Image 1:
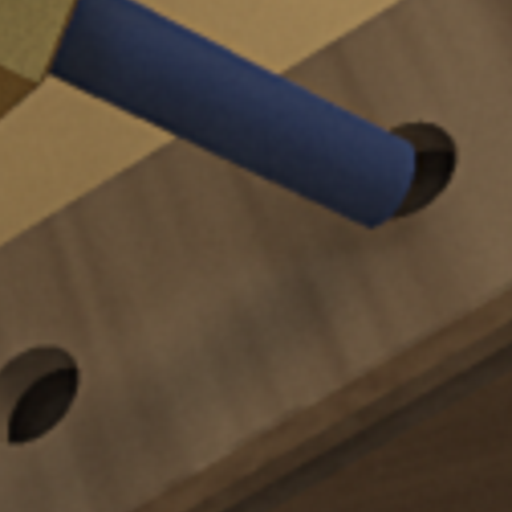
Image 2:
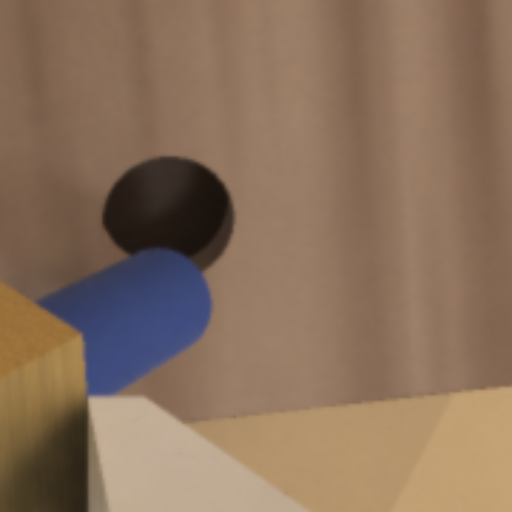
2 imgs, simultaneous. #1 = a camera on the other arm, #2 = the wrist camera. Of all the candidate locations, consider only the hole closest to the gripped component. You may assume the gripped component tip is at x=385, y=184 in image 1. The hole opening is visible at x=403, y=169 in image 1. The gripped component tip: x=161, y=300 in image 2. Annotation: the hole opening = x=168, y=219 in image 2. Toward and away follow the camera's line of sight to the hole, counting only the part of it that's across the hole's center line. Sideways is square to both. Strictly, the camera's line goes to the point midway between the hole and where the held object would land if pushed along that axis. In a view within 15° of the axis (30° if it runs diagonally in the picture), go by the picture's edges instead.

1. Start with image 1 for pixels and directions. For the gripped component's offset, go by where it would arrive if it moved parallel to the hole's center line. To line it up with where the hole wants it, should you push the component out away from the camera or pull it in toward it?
Push out
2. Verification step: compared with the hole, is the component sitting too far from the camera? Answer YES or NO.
NO
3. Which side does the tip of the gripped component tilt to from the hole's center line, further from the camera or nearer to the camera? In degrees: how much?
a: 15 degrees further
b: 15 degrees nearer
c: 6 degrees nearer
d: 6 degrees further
b
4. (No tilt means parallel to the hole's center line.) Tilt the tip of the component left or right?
Left
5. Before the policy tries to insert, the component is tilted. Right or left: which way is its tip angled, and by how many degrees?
Right, 25 degrees
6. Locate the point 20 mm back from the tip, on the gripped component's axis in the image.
x=183, y=83
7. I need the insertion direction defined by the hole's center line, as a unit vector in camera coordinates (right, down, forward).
[0.38, 0.45, 0.81]
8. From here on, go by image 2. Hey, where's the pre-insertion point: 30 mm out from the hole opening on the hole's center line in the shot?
x=217, y=384
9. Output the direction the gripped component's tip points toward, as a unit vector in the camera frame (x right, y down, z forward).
[0.46, -0.07, 0.89]
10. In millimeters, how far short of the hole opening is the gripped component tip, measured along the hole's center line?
4.5 mm
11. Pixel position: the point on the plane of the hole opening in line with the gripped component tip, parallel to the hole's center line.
x=156, y=278
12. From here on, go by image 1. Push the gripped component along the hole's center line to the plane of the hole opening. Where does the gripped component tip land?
x=407, y=214
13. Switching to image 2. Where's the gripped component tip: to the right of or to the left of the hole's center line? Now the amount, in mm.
2.1 mm left
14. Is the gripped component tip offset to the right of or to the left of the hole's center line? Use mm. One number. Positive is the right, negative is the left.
-2.1
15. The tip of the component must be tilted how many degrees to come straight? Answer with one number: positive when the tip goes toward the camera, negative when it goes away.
+16°
